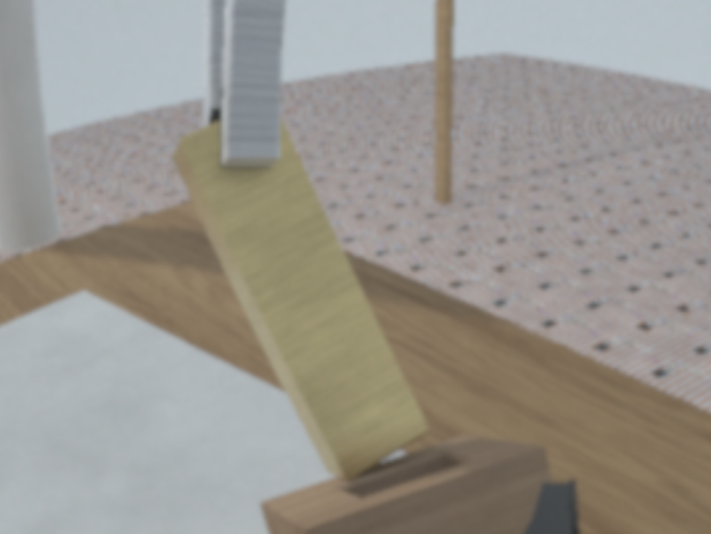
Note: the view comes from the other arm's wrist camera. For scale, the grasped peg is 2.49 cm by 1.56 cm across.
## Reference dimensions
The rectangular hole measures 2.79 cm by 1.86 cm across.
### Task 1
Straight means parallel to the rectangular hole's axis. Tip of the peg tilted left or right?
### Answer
Right
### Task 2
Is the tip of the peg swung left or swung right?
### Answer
It's swung right.
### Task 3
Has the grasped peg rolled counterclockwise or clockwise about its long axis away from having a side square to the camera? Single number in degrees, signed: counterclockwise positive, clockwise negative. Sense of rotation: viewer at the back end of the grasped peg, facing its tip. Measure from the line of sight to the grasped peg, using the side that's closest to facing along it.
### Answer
15
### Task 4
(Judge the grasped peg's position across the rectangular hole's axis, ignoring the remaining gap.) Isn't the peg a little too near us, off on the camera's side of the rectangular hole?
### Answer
No
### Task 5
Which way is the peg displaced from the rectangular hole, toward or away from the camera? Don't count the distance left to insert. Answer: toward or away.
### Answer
away
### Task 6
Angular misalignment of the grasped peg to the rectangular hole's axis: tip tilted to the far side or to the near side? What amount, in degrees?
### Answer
4 degrees to the far side
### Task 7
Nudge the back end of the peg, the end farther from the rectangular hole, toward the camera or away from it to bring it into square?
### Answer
Away from it
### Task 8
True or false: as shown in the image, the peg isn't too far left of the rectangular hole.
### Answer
False
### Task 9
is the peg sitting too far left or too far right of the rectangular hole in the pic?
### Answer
too far left
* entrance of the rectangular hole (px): (404, 473)
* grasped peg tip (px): (379, 454)
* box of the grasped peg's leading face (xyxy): [333, 429, 426, 480]
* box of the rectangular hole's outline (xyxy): [338, 452, 473, 496]
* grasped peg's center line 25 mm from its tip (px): (335, 367)
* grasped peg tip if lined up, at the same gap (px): (401, 461)
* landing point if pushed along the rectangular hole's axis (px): (382, 464)
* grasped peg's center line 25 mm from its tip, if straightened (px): (356, 358)
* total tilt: 14 degrees
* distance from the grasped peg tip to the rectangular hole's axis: 17.3 mm
